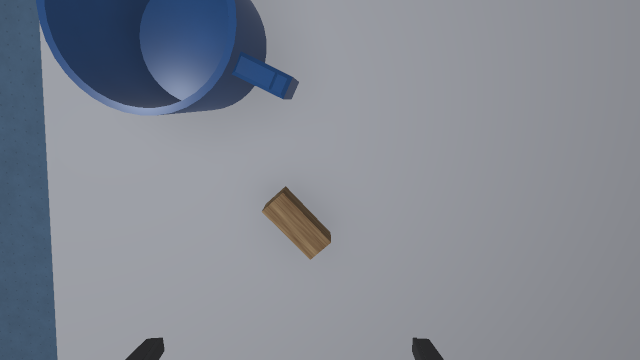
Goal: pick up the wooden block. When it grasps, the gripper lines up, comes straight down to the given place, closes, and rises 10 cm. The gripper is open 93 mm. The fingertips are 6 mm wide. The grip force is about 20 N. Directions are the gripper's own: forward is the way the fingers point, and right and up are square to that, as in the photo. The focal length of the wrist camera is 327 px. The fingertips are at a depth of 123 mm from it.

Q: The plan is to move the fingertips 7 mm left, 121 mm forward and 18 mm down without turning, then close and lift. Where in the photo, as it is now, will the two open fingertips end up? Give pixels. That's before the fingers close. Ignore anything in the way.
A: (234, 246) and (358, 246)

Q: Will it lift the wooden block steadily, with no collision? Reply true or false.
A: false
